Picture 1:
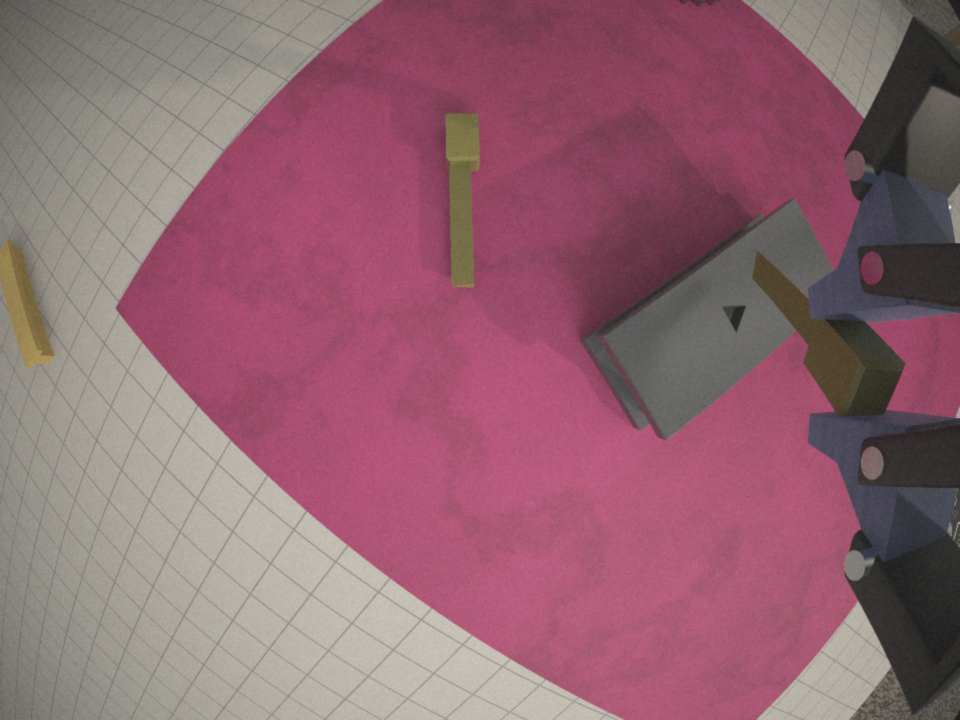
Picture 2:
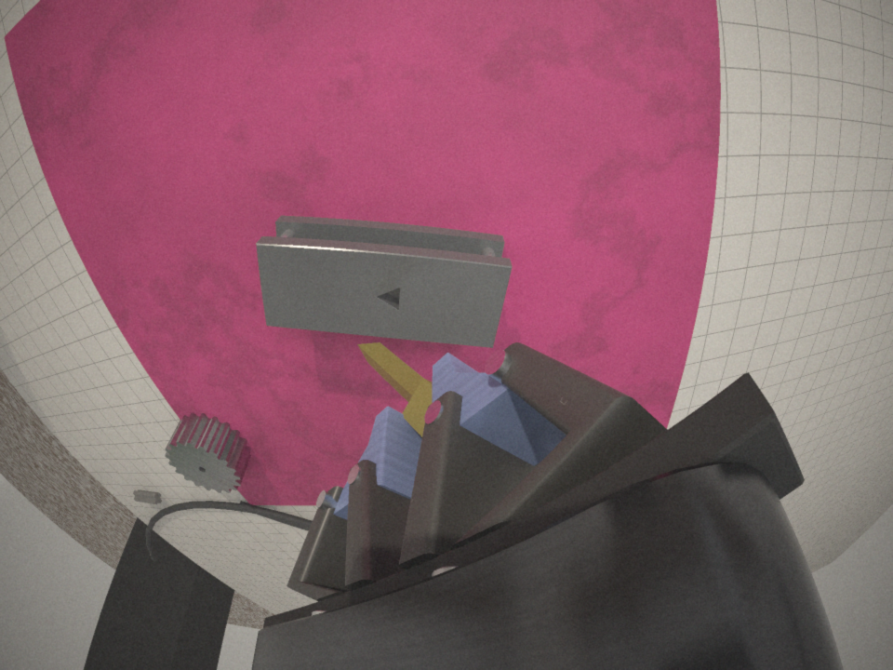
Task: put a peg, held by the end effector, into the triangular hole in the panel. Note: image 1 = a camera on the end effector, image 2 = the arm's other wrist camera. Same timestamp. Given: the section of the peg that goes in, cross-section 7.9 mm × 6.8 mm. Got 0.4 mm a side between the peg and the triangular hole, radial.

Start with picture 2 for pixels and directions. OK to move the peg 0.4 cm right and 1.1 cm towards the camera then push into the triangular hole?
Not yet. Swing the peg's rear end 25° left and 24° away from the camera, pivoting on its tip. Turn it 34° counterclockwise, as seen from its rear end. Then make that move, and slide it straight in.
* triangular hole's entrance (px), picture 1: (734, 314)
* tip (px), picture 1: (762, 265)
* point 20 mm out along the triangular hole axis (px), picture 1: (774, 307)
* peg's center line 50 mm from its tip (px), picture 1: (852, 364)
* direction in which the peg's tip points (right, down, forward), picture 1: [0.21, -0.52, 0.83]
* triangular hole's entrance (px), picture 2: (391, 298)
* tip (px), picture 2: (368, 350)
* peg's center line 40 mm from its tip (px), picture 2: (425, 401)
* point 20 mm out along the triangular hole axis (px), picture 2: (385, 332)
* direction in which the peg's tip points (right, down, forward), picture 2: [-0.50, -0.30, 0.81]
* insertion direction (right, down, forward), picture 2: [0.00, -0.61, 0.79]
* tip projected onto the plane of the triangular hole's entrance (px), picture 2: (375, 320)
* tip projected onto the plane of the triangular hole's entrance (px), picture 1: (729, 276)
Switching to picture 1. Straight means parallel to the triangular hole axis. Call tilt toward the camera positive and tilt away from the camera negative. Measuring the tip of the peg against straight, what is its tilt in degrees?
-22°
